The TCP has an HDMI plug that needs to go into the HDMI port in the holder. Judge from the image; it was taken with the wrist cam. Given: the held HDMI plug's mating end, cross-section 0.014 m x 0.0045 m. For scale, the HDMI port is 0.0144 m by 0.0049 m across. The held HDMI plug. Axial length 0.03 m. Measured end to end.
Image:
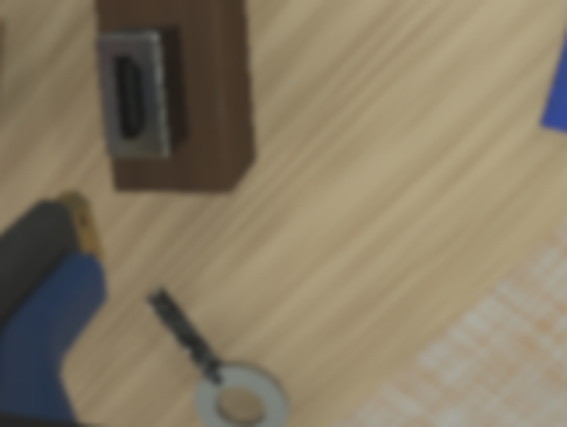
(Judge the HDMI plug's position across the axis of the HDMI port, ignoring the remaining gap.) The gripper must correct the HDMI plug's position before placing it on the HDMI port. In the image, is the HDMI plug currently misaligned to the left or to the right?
To the left

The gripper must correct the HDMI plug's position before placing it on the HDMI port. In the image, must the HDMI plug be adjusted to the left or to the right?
To the right

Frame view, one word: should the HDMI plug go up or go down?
up

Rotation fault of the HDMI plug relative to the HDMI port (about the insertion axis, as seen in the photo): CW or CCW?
CCW

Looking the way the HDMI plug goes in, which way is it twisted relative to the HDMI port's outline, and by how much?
Counterclockwise, 7°

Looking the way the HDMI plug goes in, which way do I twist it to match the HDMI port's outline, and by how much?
Clockwise, 7°
